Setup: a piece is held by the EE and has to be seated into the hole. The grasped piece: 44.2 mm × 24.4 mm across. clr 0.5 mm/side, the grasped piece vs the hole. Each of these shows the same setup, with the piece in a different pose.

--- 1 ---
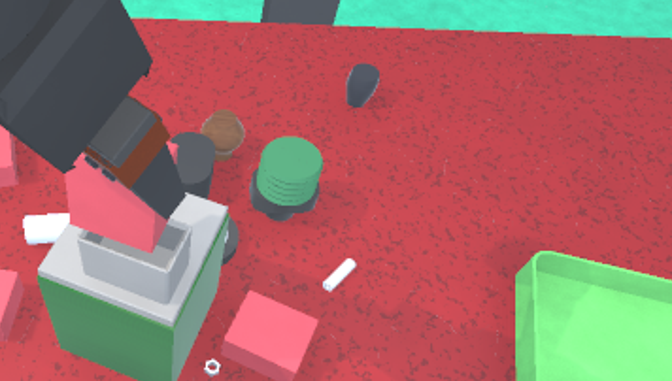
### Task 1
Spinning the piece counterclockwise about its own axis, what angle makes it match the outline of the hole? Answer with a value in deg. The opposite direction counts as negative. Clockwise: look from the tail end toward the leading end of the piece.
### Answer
-2.0
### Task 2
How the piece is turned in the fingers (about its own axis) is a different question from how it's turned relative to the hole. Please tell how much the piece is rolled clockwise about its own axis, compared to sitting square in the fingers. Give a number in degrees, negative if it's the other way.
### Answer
-21.3
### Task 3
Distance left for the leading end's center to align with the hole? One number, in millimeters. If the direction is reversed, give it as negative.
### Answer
-6.8
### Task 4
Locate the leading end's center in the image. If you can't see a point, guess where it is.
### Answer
(120, 222)

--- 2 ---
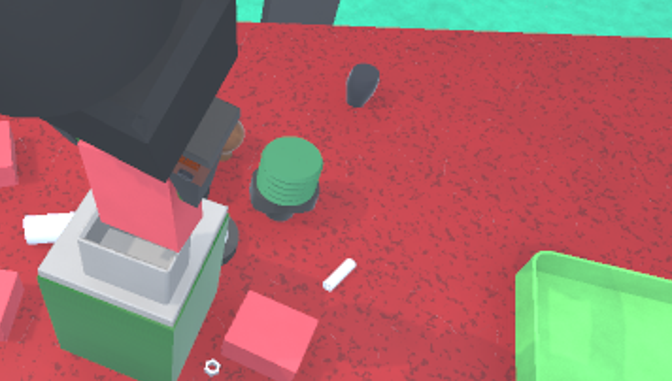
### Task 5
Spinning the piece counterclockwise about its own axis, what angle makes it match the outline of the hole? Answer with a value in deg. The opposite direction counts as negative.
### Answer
6.5
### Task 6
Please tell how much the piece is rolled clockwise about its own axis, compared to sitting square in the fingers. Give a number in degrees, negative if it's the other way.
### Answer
-0.2
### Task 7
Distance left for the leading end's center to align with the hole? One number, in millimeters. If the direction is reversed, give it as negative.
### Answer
8.8
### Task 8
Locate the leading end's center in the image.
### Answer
(151, 219)

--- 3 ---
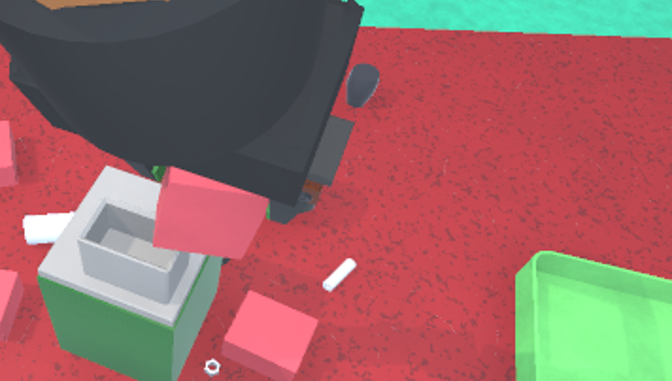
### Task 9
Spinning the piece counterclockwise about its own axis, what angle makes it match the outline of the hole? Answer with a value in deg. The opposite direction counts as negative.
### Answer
-19.4
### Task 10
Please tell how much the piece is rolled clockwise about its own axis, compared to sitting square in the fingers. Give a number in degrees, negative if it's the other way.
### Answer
-19.3
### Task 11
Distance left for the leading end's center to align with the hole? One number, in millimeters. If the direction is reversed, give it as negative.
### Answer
32.1
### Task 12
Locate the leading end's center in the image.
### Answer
(198, 233)

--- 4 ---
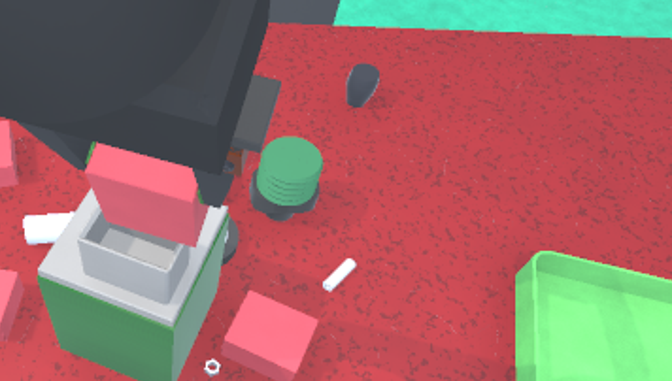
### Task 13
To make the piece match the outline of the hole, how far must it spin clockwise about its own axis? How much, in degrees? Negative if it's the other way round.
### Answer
4.5
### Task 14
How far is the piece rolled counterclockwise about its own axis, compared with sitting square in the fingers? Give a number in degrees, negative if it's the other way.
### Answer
-0.1
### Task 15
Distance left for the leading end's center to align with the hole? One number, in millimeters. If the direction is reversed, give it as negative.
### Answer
12.2
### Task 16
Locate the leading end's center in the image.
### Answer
(158, 211)

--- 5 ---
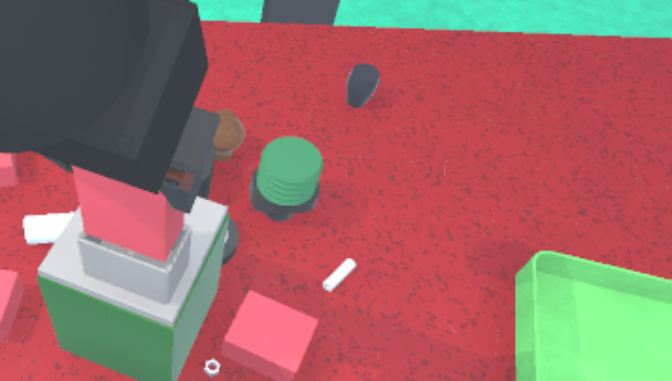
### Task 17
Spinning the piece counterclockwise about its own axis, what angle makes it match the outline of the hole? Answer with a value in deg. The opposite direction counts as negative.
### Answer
0.0
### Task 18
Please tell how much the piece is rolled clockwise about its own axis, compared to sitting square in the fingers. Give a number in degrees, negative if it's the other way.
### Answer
0.0
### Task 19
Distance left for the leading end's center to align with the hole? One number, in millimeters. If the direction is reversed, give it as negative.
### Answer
0.0
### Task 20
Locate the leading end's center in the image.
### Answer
(134, 230)

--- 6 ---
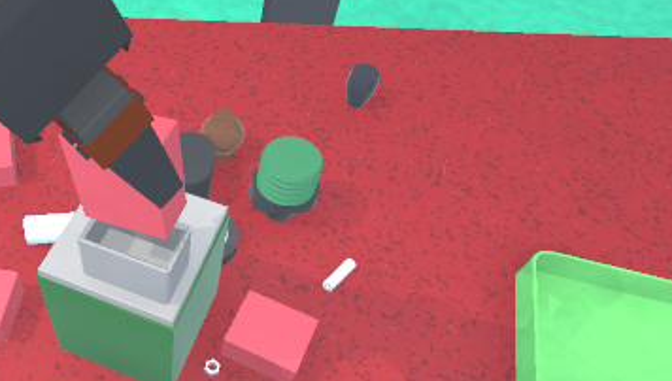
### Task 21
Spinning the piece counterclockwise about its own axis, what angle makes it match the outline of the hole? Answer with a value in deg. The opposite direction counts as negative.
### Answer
0.7
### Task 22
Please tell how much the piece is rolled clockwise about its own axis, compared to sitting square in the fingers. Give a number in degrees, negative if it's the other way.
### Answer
-27.2
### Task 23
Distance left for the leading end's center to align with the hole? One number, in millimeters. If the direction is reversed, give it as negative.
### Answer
1.3
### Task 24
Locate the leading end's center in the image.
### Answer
(136, 210)

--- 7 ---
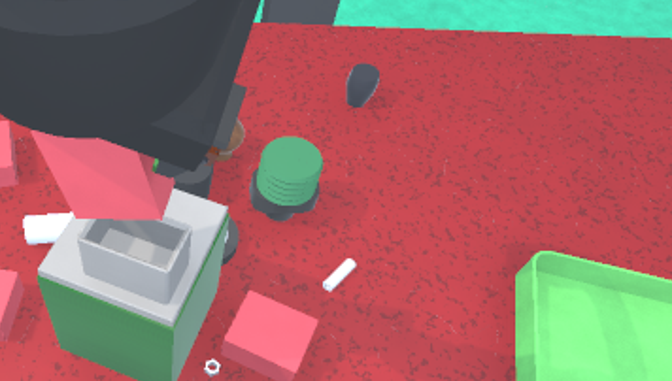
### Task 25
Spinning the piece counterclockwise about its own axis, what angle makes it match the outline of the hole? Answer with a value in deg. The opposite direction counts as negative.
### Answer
-9.4
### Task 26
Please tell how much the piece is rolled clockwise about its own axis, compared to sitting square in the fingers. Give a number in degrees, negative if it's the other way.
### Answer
1.7
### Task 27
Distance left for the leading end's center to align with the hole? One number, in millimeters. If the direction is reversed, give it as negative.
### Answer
-3.4
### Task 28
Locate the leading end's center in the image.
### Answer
(125, 201)

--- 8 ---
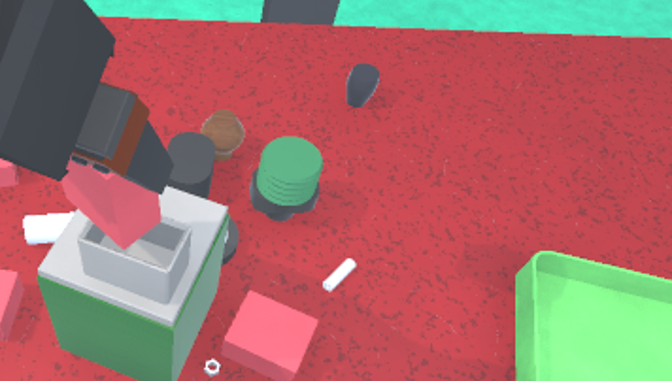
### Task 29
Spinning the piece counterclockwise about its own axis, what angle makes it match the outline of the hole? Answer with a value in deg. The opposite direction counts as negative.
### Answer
23.9
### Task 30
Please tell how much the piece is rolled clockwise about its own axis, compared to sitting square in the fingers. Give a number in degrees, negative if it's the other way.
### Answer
19.0
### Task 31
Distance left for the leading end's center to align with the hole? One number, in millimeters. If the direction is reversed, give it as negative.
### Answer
-9.6
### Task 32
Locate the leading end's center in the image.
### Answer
(113, 210)
